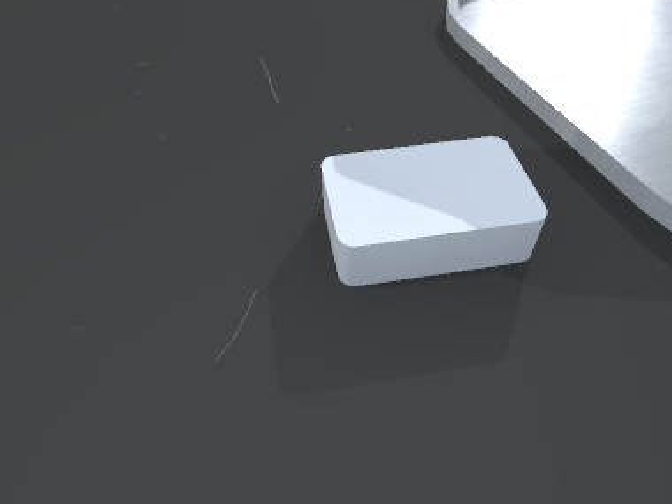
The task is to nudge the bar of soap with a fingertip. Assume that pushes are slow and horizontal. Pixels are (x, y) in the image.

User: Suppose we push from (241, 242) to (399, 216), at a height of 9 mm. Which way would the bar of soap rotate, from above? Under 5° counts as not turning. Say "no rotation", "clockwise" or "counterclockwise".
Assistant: no rotation
